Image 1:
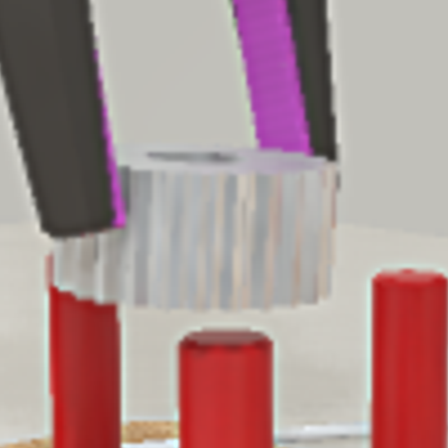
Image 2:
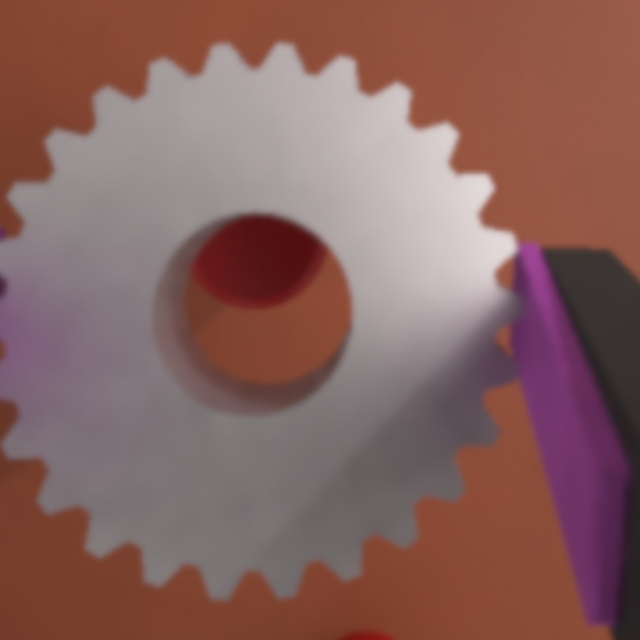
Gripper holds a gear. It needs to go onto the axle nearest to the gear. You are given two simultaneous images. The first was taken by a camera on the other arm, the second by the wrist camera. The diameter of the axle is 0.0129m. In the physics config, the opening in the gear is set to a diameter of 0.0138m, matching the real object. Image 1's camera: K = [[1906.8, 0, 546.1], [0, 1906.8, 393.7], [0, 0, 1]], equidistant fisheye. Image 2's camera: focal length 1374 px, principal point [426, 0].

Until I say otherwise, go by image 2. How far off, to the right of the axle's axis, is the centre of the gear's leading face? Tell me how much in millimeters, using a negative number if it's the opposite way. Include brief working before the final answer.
Leading end at [270, 296], axle at [254, 235]
Gap along the axis ≈ 6.7 mm
Pushed straight on, it lands at [274, 287]
Its miss has a component of 20.3 px to the right
Scale that way ≈ 11.65 px/mm
Offset = 20.3 / 11.65 = 1.7 mm
Answer: 1.7
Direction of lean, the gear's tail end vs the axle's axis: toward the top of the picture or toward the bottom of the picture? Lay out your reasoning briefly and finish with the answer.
Leading end at [270, 296]
10 mm back along its center line: [260, 305]
If it were straight, that would be at [262, 312]
The difference has a component of 6.7 px toward the top of the picture
At about 13.72 px/mm, that's 6.7 / 13.72 = 0.5 mm
Its tail end leans asin(0.5 / 10) = 3° that way, so its leading end points toward the bottom of the picture
Answer: up
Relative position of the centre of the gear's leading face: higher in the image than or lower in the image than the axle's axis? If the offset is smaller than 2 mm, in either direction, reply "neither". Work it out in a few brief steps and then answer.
Leading end at [270, 296], axle at [254, 235]
Gap along the axis ≈ 6.7 mm
Pushed straight on, it lands at [274, 287]
Its miss has a component of 52.0 px toward the bottom of the picture
Scale that way ≈ 11.75 px/mm
Offset = 52.0 / 11.75 = 4.4 mm
Answer: lower
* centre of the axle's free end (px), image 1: [225, 336]
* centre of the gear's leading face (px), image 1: [191, 285]
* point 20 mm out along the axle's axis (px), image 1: [225, 187]
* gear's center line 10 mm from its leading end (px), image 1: [194, 211]
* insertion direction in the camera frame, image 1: [-0.03, 0.98, 0.21]
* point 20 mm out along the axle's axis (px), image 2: [235, 255]
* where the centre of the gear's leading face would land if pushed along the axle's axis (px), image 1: [191, 334]
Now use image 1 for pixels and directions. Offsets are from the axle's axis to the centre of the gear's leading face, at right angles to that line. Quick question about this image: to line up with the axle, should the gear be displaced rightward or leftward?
It should be displaced rightward.
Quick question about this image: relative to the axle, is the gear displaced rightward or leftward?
It's displaced leftward.
